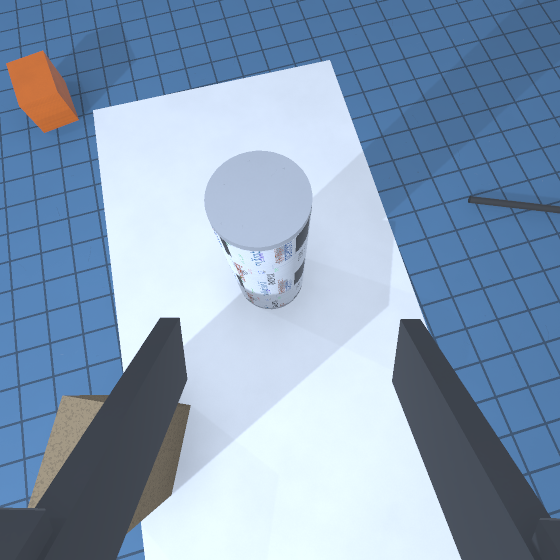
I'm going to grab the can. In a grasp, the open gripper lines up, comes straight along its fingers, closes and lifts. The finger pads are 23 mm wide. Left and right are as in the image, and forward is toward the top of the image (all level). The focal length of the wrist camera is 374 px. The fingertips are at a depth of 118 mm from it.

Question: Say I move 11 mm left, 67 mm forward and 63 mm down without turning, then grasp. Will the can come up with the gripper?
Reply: Yes.

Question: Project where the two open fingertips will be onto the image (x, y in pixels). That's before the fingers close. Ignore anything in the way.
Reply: (204, 233) and (329, 233)

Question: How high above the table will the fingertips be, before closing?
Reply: 115 mm
